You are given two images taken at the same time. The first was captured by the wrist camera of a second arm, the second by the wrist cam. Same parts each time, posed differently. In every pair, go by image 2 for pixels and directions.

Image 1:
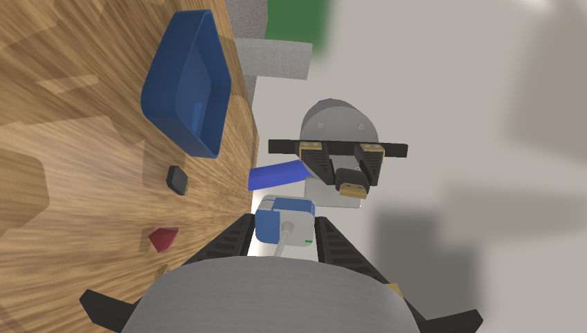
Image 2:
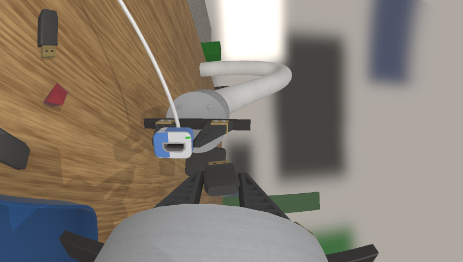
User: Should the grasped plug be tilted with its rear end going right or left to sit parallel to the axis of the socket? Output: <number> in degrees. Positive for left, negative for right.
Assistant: 2
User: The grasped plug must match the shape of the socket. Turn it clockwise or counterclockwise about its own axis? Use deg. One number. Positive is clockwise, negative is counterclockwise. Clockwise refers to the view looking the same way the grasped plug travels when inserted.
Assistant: 5
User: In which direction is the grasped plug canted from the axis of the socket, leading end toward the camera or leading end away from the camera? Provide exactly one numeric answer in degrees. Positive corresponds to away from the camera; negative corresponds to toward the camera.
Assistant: 4

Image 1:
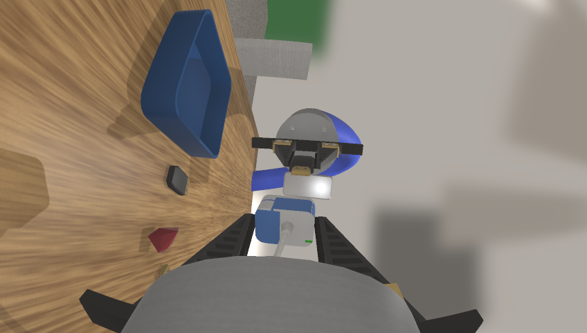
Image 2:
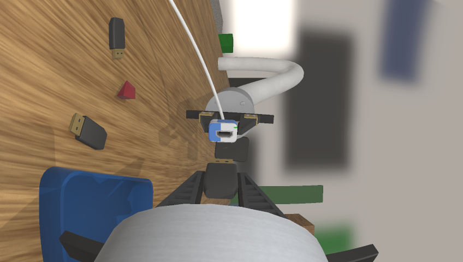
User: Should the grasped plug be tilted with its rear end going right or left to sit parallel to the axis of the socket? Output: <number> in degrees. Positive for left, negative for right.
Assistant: 0
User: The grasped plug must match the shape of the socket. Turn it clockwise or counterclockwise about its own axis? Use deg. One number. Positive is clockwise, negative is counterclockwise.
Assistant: 0
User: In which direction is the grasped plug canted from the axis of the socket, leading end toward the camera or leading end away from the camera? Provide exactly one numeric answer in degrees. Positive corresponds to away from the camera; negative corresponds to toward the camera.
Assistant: 0
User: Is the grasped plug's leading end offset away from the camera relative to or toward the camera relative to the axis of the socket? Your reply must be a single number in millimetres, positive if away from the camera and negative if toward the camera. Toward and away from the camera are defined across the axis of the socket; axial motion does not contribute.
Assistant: 0.0
